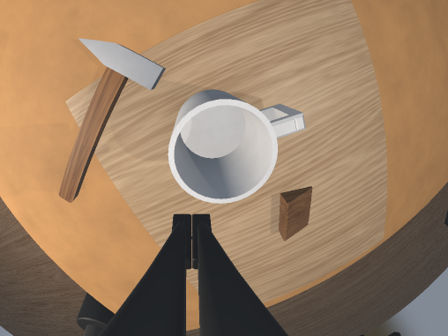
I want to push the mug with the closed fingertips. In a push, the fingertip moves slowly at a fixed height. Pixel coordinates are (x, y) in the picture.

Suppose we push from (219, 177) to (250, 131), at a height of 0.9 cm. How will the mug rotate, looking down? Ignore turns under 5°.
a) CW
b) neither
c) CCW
c

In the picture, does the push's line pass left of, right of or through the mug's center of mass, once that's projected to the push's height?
Right of it

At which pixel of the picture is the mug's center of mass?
(224, 133)
